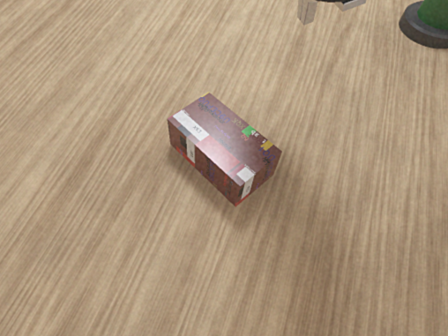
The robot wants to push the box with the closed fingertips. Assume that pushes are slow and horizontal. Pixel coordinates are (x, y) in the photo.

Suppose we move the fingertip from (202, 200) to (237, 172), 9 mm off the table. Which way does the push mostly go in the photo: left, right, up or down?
right

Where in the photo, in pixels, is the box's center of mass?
(221, 147)

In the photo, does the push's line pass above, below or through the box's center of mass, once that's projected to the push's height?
Below it

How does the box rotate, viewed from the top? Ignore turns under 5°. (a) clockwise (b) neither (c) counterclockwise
c
